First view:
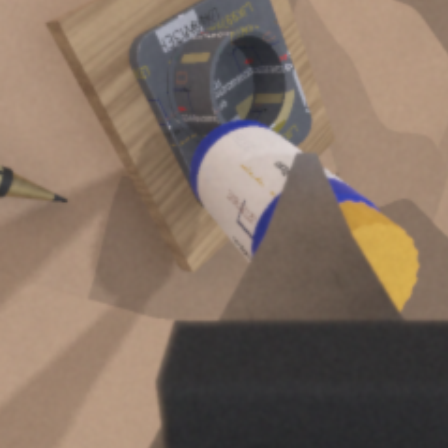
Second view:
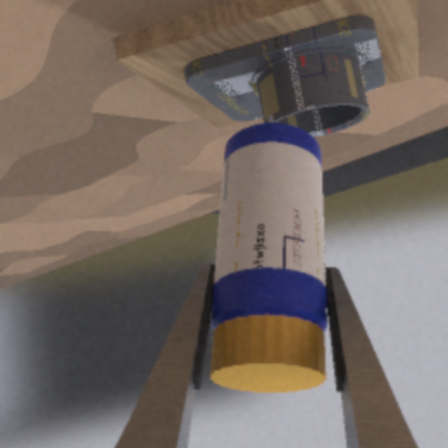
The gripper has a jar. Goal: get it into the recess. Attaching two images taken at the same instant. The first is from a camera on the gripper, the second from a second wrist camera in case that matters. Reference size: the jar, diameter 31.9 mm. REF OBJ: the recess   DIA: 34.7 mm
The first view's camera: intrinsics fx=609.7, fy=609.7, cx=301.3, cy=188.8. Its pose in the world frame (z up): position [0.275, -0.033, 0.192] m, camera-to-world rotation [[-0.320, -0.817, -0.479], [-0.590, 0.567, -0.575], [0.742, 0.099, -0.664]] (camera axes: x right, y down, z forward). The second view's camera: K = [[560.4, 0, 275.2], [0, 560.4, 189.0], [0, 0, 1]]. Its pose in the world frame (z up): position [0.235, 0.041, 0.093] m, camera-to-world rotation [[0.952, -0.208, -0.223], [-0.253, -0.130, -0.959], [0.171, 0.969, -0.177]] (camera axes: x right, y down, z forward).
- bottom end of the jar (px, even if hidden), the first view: (236, 166)
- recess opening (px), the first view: (255, 85)
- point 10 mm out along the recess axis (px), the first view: (275, 85)
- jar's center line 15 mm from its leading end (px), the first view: (254, 183)
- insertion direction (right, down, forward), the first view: [-0.74, -0.10, 0.66]
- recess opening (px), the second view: (317, 123)
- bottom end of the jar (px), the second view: (272, 149)
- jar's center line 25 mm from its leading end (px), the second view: (271, 213)
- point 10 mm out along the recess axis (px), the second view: (322, 147)
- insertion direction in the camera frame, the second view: [-0.17, -0.97, 0.18]
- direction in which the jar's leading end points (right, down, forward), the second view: [0.01, -0.84, 0.54]
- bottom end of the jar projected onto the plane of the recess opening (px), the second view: (265, 108)
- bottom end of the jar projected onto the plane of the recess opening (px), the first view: (207, 163)
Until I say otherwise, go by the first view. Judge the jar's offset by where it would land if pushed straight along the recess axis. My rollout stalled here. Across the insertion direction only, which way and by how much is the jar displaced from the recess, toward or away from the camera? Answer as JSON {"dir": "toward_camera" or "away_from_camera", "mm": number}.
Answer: {"dir": "toward_camera", "mm": 20.6}
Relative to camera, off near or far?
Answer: Near
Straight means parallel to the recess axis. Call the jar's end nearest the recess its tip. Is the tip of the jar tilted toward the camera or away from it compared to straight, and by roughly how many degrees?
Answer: Away from the camera, 19°
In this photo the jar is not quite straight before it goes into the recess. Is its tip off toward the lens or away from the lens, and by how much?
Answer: Away from the lens, 19°
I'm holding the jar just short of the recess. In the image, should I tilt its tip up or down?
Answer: Down
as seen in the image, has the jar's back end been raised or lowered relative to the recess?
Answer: it's been lowered.
